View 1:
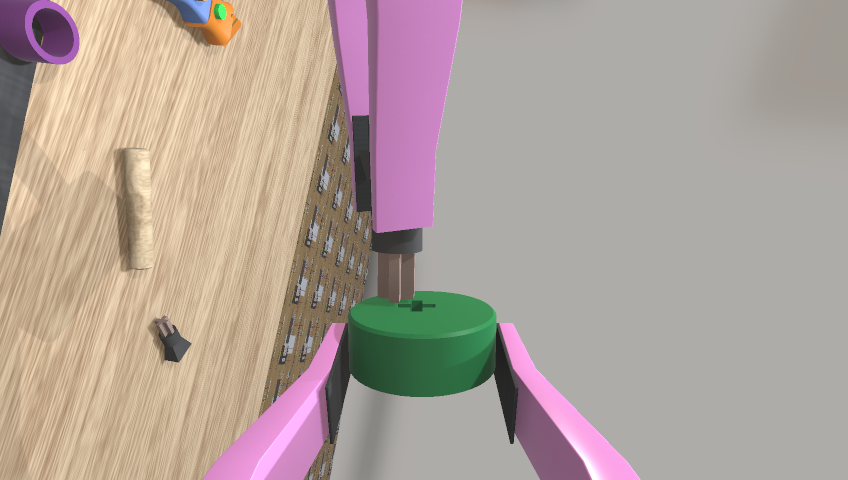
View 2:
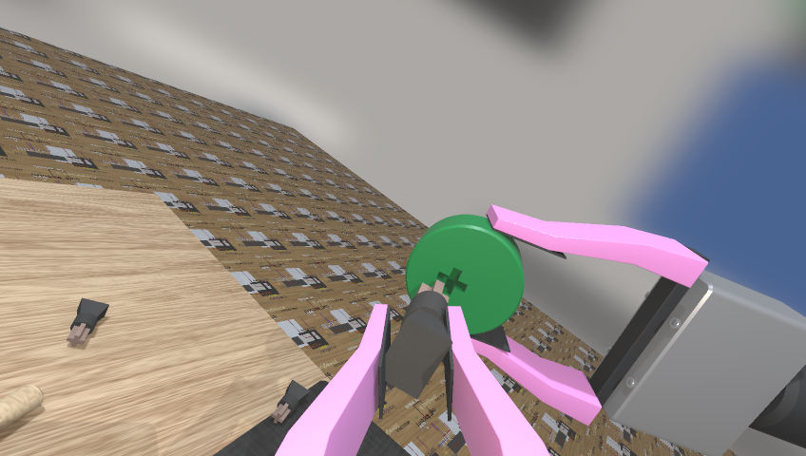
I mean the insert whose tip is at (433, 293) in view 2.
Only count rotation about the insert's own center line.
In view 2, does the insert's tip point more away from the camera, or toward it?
Away
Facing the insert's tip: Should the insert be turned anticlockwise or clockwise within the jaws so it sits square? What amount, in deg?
Clockwise, 26°
